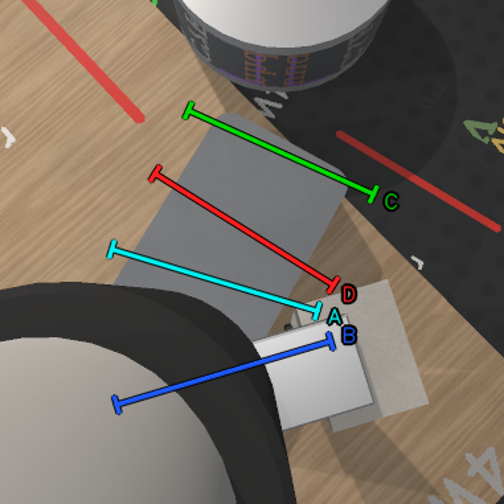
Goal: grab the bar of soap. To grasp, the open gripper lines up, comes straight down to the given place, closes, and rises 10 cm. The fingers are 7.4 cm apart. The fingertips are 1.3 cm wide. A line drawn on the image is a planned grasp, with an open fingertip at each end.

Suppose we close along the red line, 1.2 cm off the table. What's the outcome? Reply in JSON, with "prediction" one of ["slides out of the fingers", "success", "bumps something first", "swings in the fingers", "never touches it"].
{"prediction": "success"}
